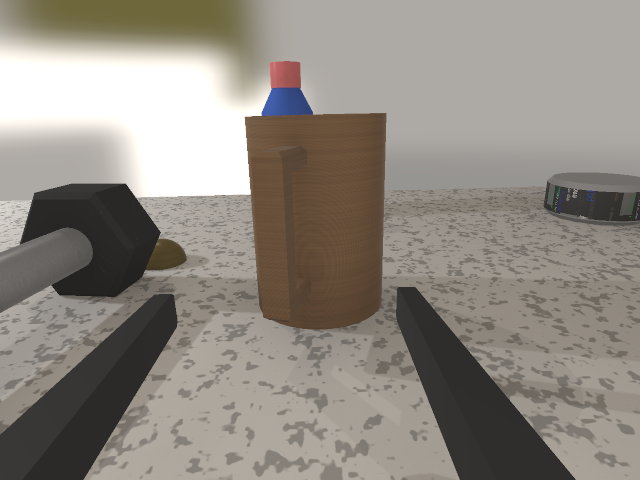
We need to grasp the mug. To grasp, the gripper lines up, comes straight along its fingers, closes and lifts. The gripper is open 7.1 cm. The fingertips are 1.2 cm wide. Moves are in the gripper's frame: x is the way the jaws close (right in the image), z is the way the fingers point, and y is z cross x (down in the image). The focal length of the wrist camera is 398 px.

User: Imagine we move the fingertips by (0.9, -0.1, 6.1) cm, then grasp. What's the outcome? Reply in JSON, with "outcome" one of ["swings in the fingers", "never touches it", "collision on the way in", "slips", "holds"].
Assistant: {"outcome": "holds"}

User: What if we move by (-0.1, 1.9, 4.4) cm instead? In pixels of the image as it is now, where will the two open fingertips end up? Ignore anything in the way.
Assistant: (212, 301) and (373, 296)

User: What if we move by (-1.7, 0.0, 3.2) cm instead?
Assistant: (159, 272) and (338, 267)
